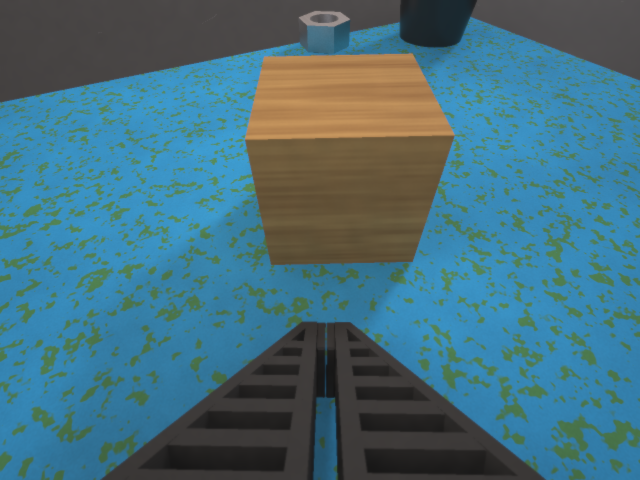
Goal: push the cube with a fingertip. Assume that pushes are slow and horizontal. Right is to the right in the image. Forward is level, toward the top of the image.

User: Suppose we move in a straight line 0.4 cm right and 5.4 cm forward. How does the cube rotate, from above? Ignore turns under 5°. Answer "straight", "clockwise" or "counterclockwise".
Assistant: straight
